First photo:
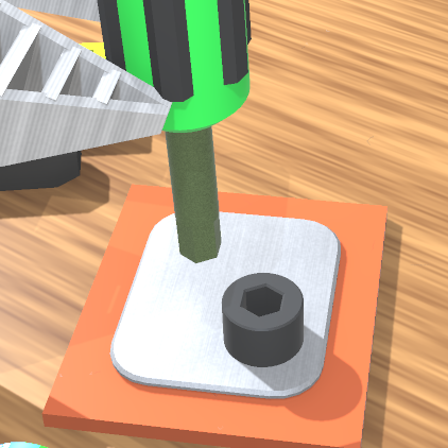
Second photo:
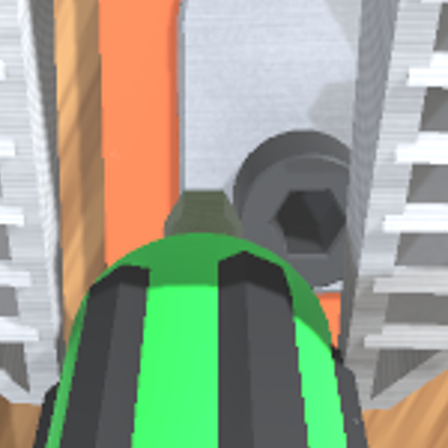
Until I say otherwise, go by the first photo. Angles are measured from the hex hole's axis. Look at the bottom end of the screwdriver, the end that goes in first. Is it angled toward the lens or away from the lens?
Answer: away

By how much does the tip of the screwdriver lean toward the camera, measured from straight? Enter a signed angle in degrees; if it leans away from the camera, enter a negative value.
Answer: -3°

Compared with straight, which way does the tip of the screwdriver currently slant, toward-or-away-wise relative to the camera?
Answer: Away from the camera

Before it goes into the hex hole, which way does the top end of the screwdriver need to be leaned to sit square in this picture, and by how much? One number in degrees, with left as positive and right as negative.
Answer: -2°

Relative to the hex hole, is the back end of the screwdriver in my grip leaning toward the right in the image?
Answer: No

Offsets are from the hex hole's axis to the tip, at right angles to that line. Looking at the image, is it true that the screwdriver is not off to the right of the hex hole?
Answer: Yes

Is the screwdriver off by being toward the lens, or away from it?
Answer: Toward the lens, 12 mm.

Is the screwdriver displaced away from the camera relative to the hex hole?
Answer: No

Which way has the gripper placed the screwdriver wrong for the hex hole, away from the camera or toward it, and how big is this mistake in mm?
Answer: Toward the camera, 12 mm.
